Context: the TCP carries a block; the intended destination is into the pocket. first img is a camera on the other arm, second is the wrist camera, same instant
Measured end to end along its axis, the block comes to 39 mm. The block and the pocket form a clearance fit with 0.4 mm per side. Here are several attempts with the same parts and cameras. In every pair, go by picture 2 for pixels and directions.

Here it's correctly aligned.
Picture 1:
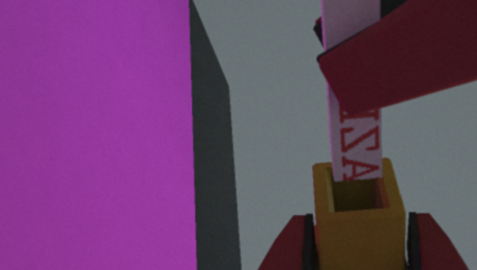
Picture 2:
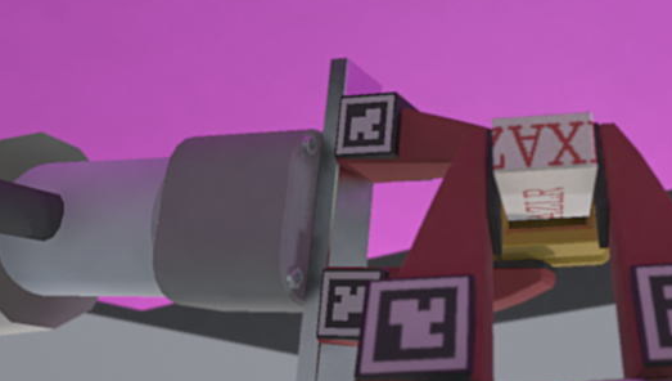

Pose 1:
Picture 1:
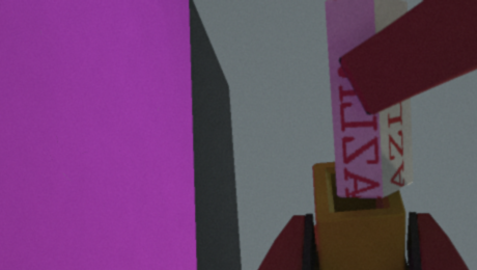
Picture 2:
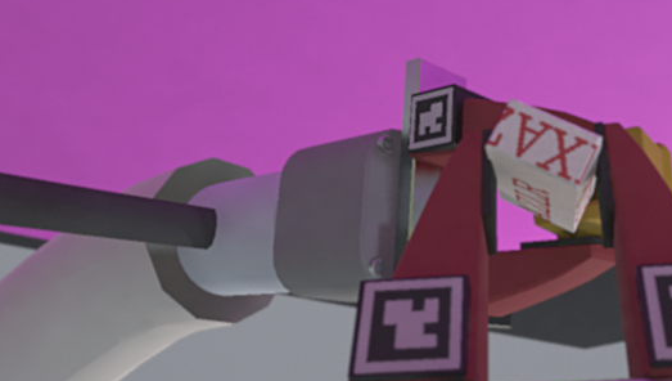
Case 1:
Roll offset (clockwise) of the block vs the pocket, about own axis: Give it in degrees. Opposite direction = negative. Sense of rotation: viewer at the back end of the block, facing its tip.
29

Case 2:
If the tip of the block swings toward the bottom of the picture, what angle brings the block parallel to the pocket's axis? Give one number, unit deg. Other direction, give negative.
-1

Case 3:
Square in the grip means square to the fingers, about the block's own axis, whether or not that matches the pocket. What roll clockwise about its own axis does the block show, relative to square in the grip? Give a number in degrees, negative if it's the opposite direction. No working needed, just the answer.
29
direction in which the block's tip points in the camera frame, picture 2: [0.07, 0.29, 0.95]

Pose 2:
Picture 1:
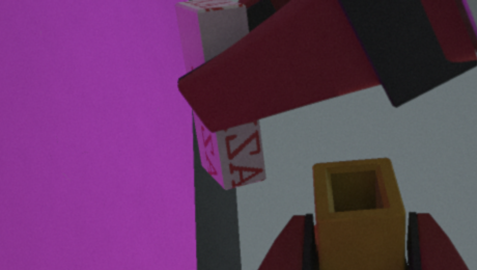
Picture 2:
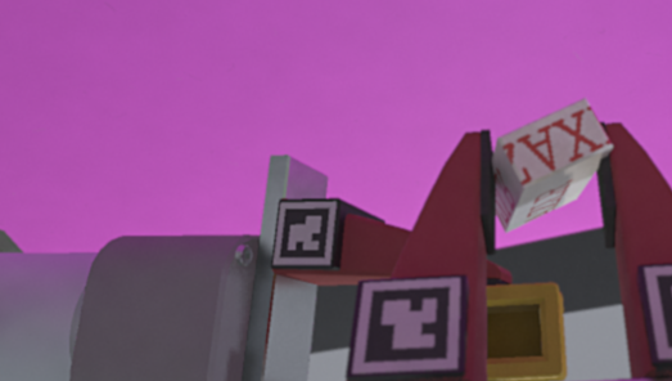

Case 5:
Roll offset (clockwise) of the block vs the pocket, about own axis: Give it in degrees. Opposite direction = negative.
-24

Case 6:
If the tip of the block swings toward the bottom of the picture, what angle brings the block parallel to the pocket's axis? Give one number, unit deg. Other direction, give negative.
0

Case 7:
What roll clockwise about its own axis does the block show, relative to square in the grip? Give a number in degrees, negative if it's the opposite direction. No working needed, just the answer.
-24
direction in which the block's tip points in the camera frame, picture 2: [-0.08, 0.30, 0.95]
